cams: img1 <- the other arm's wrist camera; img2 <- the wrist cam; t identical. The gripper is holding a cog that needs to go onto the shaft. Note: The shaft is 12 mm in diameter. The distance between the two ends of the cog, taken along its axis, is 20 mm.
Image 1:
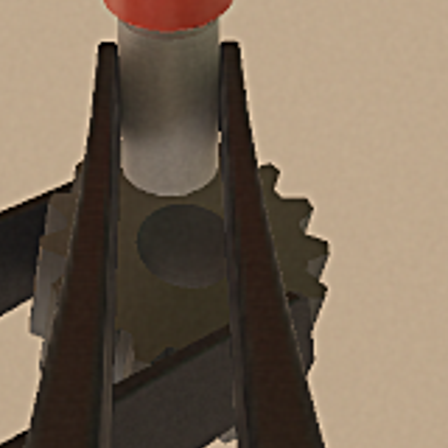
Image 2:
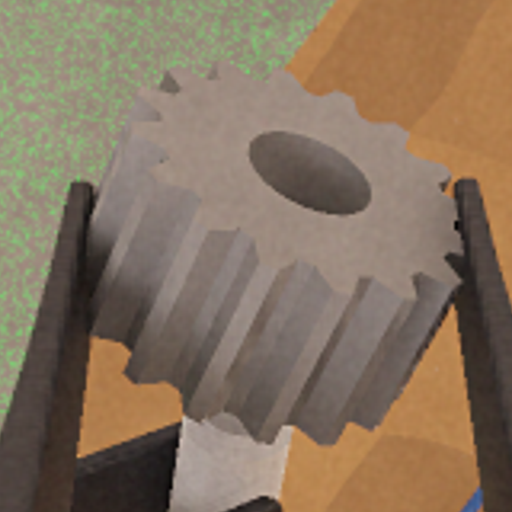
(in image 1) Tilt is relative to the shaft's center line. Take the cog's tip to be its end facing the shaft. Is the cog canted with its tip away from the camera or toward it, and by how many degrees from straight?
Tip toward the camera, 11°
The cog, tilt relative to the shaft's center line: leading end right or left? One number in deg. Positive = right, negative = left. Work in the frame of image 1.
9
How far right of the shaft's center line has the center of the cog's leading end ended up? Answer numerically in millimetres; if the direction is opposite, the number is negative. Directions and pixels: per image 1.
2
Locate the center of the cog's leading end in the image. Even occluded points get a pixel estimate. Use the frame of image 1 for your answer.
[187, 244]
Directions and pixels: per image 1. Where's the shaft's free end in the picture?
[170, 174]
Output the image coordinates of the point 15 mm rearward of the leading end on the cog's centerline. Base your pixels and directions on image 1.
[171, 309]
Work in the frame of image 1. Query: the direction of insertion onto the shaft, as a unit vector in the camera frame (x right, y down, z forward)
[0.01, -0.80, -0.60]
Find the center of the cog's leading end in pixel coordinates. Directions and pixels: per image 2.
[238, 317]
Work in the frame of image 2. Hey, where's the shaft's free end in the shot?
[240, 411]
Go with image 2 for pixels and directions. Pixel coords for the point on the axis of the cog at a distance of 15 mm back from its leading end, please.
[292, 208]
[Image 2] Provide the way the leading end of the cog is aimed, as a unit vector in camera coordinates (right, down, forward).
[-0.38, 0.77, 0.51]
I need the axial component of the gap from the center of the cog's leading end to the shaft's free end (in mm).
11 mm
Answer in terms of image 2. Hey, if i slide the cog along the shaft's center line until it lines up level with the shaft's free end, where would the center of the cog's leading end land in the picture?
[224, 401]
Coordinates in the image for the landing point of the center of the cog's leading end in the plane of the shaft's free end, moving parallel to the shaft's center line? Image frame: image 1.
[187, 177]
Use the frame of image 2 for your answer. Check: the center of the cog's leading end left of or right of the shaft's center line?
Left
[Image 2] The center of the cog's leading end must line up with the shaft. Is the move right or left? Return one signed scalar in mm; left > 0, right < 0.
-2
